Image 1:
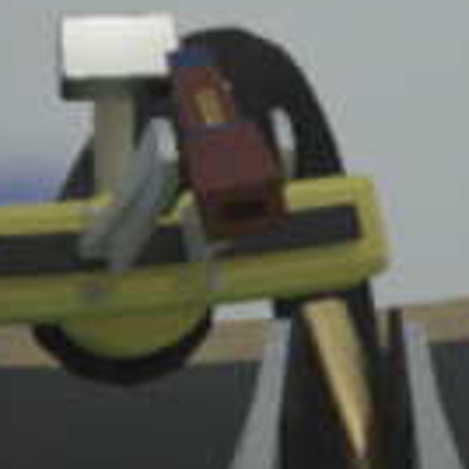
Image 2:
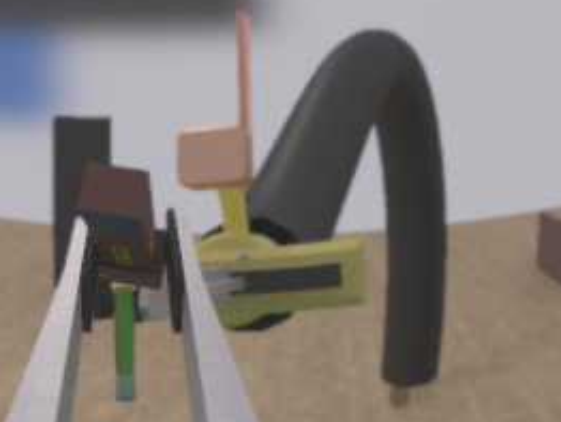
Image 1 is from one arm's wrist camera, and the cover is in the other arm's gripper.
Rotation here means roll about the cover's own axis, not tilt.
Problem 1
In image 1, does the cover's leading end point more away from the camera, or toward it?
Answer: Toward
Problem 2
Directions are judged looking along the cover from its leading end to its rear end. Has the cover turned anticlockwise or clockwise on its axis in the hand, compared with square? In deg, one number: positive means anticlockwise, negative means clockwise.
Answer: +11
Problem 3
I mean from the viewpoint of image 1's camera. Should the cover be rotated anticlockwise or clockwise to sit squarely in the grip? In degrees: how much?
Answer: 11° clockwise
